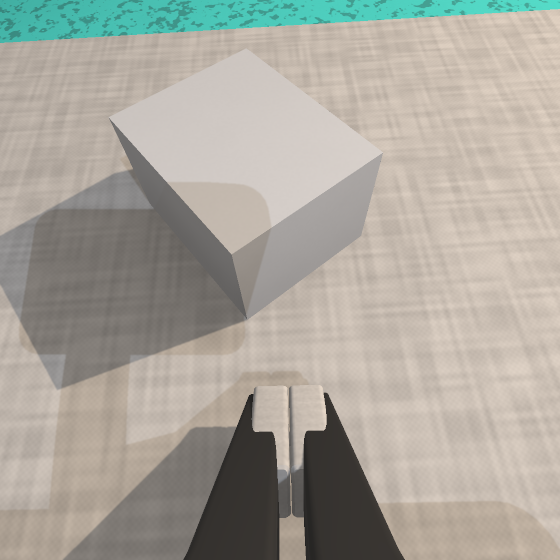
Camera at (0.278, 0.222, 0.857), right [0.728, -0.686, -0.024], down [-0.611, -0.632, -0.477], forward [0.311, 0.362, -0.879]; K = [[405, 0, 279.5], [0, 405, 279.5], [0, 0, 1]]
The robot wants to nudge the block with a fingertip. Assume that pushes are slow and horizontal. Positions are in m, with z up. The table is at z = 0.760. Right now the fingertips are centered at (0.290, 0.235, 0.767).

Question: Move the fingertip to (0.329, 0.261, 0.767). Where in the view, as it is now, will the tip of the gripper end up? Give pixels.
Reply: (326, 231)

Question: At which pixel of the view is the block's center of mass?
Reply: (246, 182)

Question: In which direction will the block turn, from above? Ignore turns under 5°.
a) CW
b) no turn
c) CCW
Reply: c
